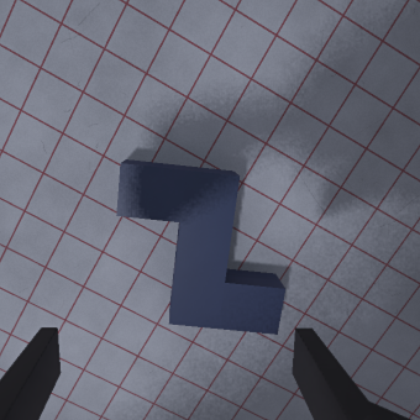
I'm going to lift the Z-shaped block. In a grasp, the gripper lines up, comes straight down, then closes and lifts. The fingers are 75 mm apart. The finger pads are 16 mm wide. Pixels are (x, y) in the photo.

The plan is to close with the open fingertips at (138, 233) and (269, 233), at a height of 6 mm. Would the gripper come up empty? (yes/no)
no
